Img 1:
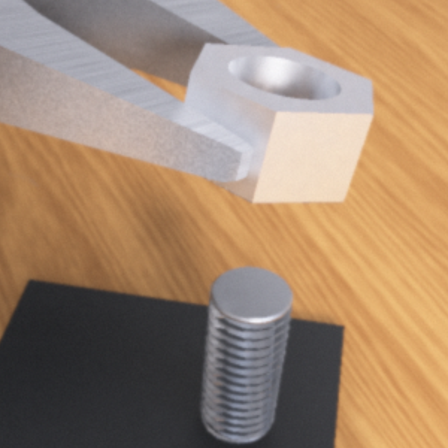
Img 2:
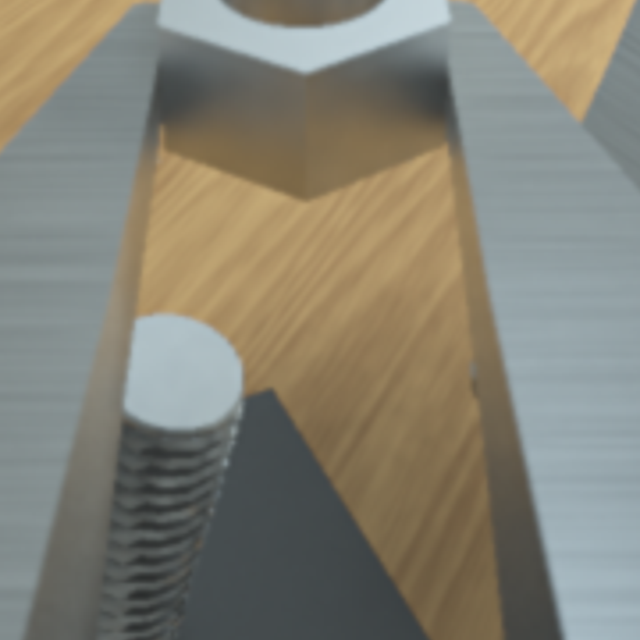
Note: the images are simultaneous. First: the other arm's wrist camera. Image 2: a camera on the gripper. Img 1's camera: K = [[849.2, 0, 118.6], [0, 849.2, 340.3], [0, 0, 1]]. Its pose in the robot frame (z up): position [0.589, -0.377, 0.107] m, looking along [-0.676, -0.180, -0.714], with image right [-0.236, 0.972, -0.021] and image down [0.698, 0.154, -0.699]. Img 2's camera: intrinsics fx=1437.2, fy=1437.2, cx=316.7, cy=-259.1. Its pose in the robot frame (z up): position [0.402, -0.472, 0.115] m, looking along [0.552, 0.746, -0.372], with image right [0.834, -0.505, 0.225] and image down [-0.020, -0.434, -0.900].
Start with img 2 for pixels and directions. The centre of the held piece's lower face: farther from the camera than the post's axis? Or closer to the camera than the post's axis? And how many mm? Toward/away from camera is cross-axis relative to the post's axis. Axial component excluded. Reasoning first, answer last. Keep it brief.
Img 2: leading end at (303,102), post at (173,369)
Img 1: leading end at (261,163), post at (251,292)
Let g be the gap along the axis, d the offset away from img 2's camera, and s the offset to the right in img 2
s ≈ 5.8 mm
In img 2 it looks 25.5 mm out along the axis: 0.69 g + 0.72 d - 0.02 s = 25.5
In img 1 it looks 19.8 mm out along the axis: 0.74 g - 0.44 d - 0.5 s = 19.8
Solving: g = 33.0 mm, d = 3.9 mm
Answer: Farther, 3.9 mm
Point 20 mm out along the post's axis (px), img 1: (262,205)
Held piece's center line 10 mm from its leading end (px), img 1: (278,100)
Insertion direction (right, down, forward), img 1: [0.02, 0.70, 0.71]
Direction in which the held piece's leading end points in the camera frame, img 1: [-0.15, 0.79, 0.59]
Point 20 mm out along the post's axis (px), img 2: (211,216)
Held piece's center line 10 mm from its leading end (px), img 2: (303,12)
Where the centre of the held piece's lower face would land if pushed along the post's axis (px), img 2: (234,356)
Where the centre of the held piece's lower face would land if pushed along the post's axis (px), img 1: (243,316)
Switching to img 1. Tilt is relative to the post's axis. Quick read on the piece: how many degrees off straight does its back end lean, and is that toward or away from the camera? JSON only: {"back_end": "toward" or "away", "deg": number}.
{"back_end": "away", "deg": 10}
